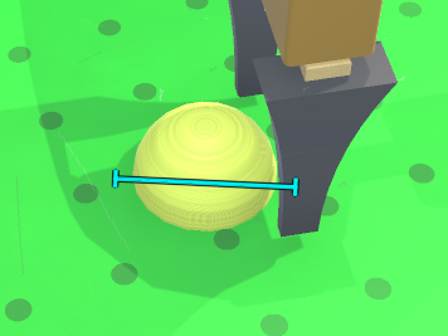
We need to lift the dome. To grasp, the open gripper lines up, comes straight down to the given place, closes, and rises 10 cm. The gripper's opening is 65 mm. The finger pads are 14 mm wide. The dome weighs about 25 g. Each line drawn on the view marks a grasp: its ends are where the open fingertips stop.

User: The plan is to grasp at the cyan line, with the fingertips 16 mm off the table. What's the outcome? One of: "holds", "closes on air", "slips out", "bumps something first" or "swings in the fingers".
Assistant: slips out
